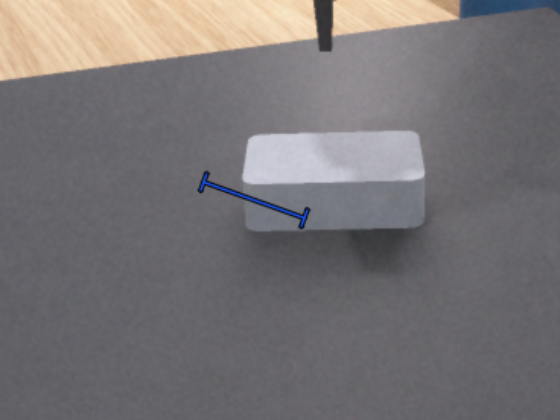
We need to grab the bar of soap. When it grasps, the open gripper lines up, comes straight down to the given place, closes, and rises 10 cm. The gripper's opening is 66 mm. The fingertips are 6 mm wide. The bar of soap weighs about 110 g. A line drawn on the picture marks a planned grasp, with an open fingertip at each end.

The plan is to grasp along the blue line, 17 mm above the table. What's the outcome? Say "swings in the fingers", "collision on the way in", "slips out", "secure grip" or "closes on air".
slips out
